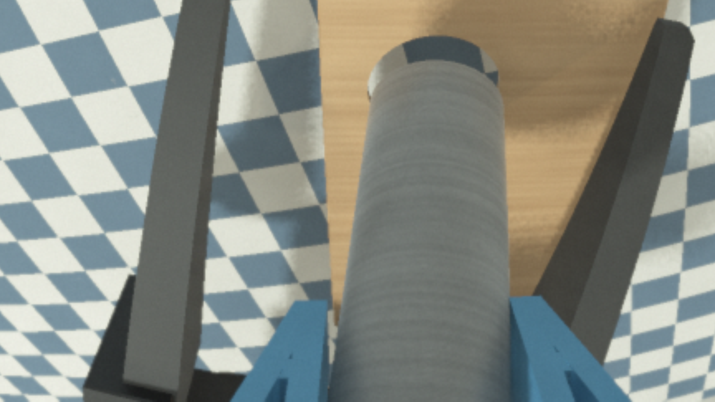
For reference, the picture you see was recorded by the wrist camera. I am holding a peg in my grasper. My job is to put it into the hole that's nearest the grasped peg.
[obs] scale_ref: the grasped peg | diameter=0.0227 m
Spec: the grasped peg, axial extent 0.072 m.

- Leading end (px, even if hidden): (436, 101)
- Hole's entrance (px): (434, 89)
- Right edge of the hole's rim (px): (500, 82)
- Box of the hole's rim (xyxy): [367, 35, 500, 138]
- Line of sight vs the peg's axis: 45°
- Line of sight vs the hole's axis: 40°
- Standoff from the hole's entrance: 3.1 mm
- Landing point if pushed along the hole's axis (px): (435, 90)
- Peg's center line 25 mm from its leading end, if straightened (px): (448, 211)
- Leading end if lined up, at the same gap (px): (435, 101)

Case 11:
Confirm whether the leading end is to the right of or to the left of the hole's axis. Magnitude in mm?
Right, 0.2 mm

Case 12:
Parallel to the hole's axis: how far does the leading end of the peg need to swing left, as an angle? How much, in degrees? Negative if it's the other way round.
6

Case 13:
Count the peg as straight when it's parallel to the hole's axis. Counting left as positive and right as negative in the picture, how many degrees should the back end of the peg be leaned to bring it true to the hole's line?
-6°

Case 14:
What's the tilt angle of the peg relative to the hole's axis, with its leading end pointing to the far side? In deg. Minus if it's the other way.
-4

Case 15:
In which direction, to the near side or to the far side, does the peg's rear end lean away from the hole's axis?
Far side
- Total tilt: 8°
